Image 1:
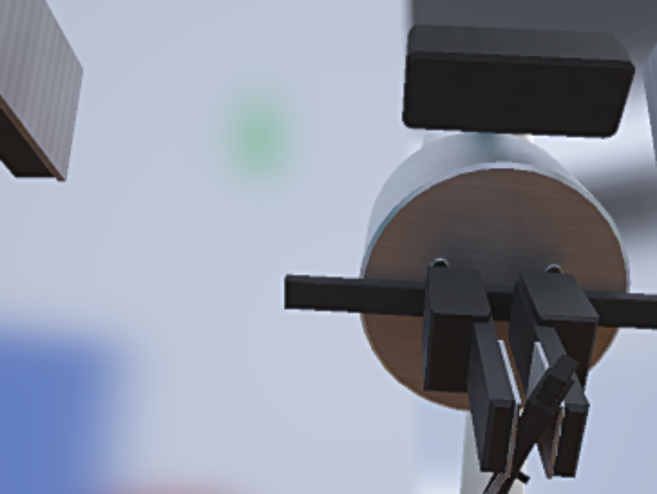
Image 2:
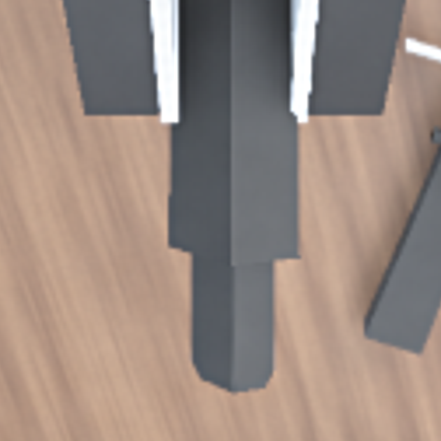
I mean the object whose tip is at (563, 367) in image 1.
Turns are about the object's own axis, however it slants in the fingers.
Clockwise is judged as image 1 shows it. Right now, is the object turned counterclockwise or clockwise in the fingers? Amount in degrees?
clockwise, 31°

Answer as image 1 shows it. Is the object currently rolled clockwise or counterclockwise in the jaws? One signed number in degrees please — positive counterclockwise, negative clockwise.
-31

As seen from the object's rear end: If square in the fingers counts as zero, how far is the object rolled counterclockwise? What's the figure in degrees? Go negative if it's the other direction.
31
